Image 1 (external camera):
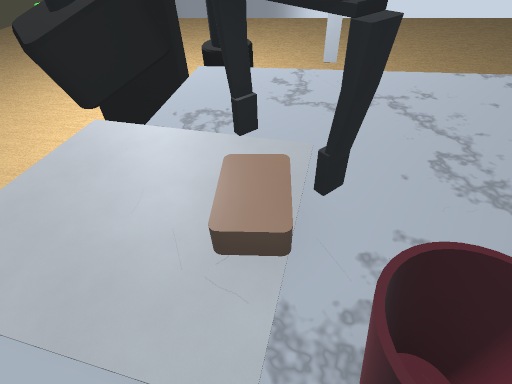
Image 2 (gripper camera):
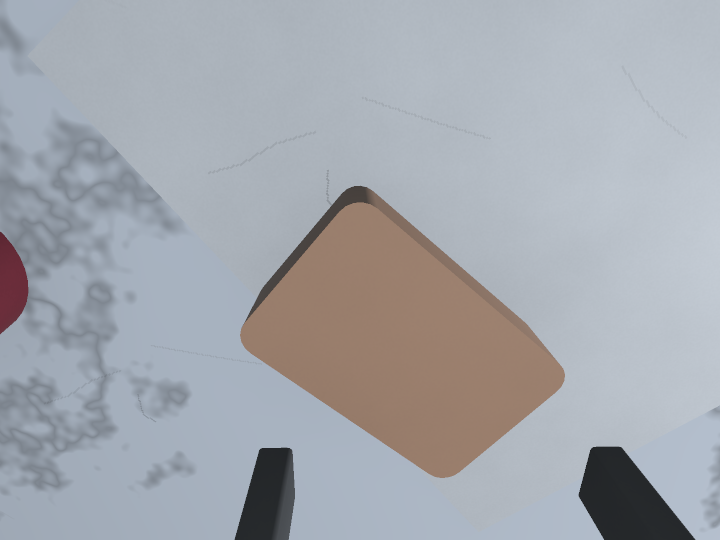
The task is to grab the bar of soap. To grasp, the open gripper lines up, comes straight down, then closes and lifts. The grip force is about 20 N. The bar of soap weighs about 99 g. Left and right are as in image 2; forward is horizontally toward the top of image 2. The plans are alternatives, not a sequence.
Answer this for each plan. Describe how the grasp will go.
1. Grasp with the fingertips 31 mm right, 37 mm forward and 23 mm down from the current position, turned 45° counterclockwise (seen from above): A finger hits the bar of soap on the way in.
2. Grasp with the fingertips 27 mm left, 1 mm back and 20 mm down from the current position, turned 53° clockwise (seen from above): A finger hits the bar of soap on the way in.
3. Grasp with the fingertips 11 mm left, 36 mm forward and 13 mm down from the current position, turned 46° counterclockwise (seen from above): It's held firmly, and lifts cleanly.
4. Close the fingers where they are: The fingers miss it, and close on air.
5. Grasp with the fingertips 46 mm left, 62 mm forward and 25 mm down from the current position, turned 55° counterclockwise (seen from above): It's held firmly, and lifts cleanly.
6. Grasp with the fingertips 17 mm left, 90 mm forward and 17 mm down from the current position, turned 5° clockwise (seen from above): It slips out as the fingers close.
